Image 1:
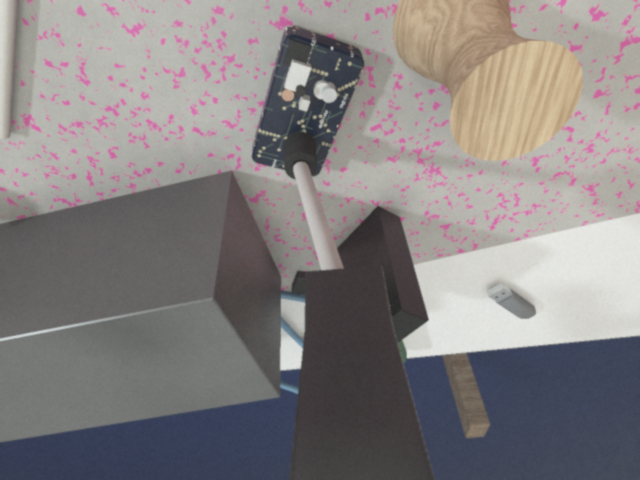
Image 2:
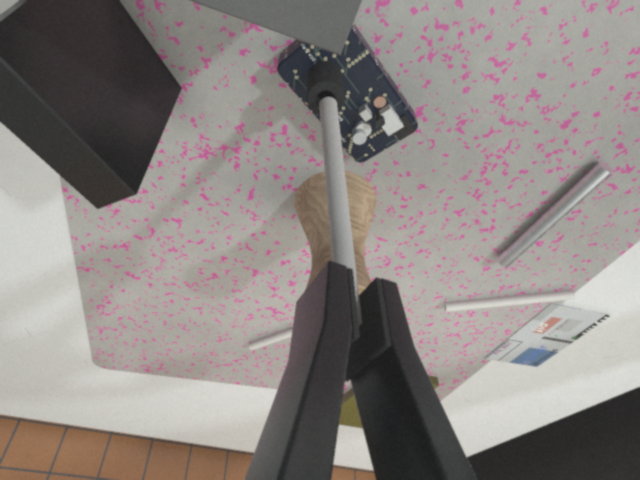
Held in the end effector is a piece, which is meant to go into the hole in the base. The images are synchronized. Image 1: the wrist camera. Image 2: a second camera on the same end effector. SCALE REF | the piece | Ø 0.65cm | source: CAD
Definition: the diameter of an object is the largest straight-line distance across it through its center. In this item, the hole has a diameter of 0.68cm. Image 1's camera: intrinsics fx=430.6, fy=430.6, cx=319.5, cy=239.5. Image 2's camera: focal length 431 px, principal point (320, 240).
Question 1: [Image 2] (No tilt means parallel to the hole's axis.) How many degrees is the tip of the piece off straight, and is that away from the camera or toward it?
10°, toward the camera
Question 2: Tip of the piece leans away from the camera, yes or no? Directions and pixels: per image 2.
No
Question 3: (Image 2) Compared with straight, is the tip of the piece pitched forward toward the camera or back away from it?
The tip is pitched forward toward the camera.
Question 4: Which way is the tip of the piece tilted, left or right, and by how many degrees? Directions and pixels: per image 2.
Left, 2 degrees
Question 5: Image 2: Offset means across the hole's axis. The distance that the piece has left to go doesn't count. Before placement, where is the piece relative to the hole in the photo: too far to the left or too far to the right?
It's too far to the right.
